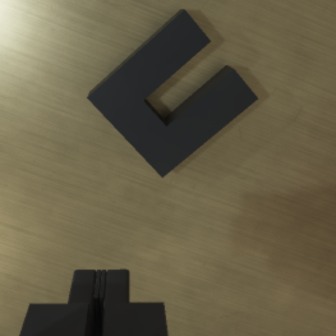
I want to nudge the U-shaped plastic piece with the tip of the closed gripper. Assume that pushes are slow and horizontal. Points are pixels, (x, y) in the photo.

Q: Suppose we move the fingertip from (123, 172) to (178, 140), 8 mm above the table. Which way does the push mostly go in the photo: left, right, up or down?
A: right

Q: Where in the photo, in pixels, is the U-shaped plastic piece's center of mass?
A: (167, 98)

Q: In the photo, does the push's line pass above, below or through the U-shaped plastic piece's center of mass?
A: Below it

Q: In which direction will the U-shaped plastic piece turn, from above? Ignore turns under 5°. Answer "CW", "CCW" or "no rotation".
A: CCW
